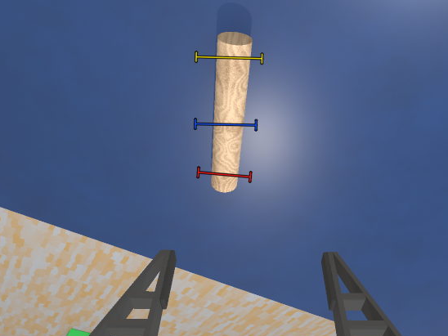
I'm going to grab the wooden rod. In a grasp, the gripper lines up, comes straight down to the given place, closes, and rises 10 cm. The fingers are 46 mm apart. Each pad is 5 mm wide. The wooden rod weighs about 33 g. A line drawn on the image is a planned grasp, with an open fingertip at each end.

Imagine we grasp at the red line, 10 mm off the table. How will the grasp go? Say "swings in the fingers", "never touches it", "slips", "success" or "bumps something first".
success
